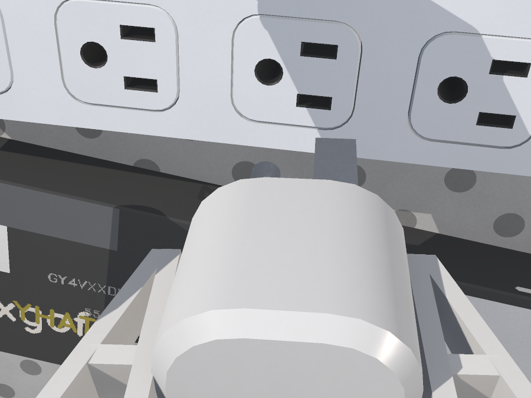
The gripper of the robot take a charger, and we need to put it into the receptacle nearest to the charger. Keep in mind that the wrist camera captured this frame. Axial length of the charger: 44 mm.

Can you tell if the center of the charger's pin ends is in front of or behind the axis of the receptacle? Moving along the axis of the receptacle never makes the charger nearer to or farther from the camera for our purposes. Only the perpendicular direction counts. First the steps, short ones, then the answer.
Tip at (302, 173), receptacle at (294, 74)
Gap along the axis ≈ 47.4 mm
Pushed straight in, it lands at (319, 63)
Its miss has a component of 16.2 px toward the viewer
Scale that way ≈ 4.11 px/mm
Offset = 16.2 / 4.11 = 3.9 mm
Answer: in front

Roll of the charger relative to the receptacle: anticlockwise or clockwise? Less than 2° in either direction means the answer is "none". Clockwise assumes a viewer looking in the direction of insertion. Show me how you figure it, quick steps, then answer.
Across its tip, its midline runs from (252, 171) to (352, 175)
Matched to the receptacle, that would run from (252, 168) to (352, 177)
So it's rolled about 3° anticlockwise
Answer: anticlockwise

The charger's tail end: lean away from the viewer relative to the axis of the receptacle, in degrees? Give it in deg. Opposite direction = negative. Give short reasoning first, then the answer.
If it were straight, the charger would be seen about 32° from end-on
It's seen about 34° from end-on
Its tail end leans 34 - 32 = 2° away from the viewer, so its tip points toward the viewer
Answer: 2

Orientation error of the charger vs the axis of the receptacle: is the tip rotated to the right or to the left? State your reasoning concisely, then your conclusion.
Tip at (302, 173)
30 mm back along its center line: (291, 306)
If it were straight, that would be at (281, 299)
The difference has a component of 11.2 px to the right
At about 8.01 px/mm, that's 11.2 / 8.01 = 1.4 mm
Its tail end leans asin(1.4 / 30) = 3° that way, so its tip points to the left
Answer: left
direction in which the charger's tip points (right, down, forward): [0.09, -0.56, 0.82]
